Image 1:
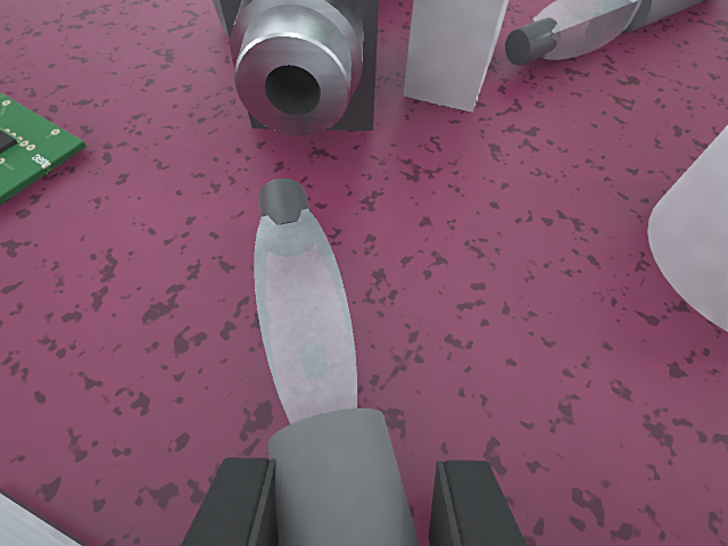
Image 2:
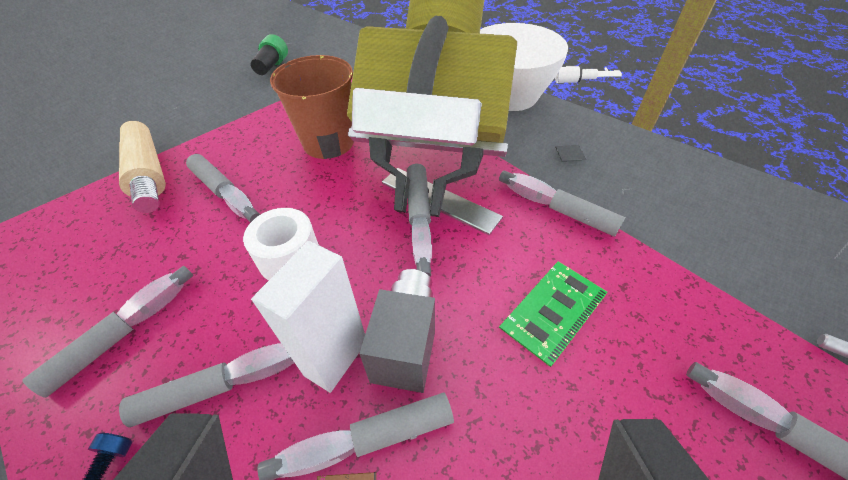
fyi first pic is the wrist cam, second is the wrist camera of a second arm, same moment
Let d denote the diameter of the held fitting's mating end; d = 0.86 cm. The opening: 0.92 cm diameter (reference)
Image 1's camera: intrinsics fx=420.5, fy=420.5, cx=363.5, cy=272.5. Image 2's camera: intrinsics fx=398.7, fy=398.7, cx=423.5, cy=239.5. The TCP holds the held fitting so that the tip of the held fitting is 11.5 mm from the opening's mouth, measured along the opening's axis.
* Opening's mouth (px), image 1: (292, 91)
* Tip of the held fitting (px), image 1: (282, 196)
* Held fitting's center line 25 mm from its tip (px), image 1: (305, 316)
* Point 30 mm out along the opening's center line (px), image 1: (269, 236)
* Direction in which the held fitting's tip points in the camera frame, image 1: [-0.24, -0.79, 0.57]
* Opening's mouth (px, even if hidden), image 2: (415, 279)
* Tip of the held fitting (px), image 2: (424, 275)
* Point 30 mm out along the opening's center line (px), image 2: (425, 237)
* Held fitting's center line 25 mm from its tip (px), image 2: (421, 241)
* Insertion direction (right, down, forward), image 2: [-0.19, 0.76, -0.62]
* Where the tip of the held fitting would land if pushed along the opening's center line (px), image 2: (420, 292)
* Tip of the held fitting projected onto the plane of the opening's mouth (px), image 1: (288, 151)
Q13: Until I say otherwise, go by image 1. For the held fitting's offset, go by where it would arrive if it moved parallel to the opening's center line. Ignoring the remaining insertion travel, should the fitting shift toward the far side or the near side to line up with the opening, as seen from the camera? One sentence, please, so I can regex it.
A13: It should shift toward the near side.
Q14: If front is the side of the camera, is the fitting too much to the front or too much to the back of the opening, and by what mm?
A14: Too much to the back, 13 mm.
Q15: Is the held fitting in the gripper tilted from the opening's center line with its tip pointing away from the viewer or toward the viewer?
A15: Away
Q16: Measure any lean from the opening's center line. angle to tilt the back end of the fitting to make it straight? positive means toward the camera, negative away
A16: -7°
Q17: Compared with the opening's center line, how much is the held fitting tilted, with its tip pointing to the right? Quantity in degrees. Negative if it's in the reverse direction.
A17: -13
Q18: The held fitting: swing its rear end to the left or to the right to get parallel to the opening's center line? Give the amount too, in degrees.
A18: 13° left
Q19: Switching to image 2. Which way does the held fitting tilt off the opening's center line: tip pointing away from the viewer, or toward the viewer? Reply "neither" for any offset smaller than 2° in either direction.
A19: neither
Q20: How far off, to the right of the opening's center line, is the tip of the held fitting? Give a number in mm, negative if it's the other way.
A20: +4
